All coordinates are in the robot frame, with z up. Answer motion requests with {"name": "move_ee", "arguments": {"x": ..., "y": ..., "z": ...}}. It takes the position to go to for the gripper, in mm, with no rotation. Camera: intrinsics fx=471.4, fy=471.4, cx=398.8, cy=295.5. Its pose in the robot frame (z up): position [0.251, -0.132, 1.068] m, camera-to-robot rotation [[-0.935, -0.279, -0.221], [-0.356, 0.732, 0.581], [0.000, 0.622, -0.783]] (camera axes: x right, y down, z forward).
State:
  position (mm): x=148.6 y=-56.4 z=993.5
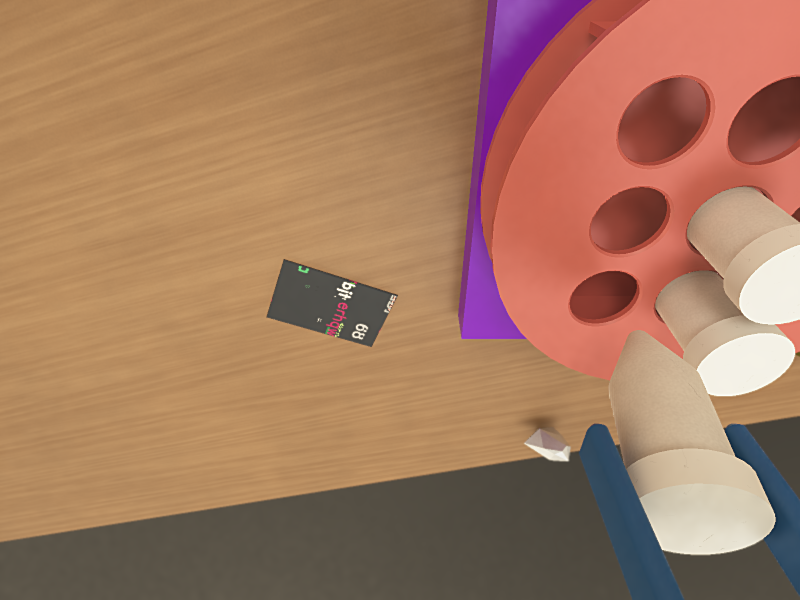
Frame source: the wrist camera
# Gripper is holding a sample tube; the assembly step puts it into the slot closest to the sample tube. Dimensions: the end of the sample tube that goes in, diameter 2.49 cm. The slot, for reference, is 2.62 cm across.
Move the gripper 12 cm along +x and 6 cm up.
{"name": "move_ee", "arguments": {"x": 268.6, "y": -56.4, "z": 1053.5}}
